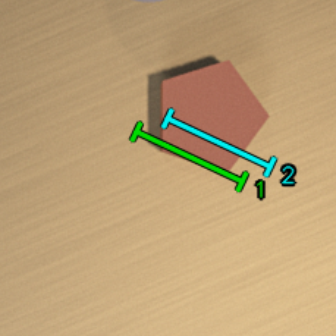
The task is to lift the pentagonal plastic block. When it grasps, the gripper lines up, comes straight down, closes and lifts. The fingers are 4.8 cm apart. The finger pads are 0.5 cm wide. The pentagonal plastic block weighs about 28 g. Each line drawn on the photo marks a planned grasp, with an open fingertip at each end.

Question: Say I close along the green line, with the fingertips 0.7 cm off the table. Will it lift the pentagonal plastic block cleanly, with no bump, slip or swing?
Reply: Yes
